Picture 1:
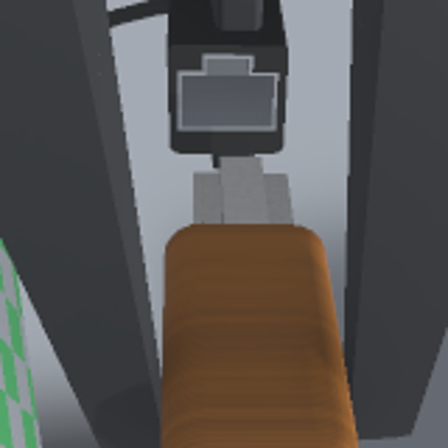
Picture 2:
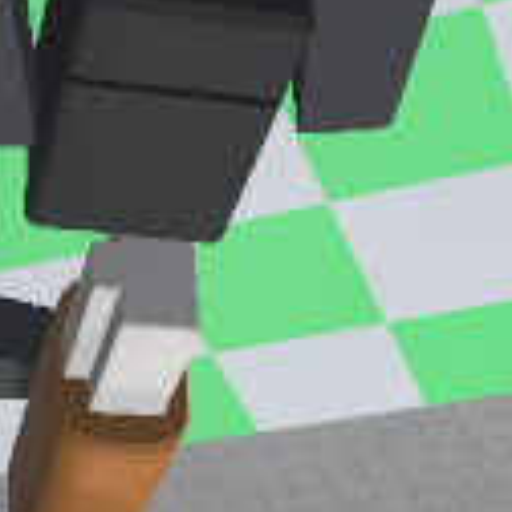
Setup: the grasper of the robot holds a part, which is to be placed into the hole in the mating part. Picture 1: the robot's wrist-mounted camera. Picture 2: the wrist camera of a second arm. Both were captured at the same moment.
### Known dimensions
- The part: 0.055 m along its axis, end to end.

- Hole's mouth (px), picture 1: [227, 101]
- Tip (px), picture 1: [239, 195]
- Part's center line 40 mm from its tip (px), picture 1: [255, 414]
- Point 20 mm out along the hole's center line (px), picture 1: [232, 183]
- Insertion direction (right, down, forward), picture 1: [-0.04, -0.73, 0.69]
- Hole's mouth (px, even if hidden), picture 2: [123, 152]
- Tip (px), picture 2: [158, 268]
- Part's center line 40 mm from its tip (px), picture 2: [76, 477]
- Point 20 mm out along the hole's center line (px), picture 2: [78, 292]
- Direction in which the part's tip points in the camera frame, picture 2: [0.20, -0.61, -0.76]
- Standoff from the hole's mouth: 0.014 m
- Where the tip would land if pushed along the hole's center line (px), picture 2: [196, 171]
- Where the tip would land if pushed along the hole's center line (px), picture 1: [235, 141]
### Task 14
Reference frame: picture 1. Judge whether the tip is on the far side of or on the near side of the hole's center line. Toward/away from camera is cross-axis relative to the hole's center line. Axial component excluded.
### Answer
Far side
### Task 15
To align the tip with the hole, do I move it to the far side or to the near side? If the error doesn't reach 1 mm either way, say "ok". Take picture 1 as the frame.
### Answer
Near side
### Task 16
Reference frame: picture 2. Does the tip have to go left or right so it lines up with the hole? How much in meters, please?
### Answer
Left, 0.006 m
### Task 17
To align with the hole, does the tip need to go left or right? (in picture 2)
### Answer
Left
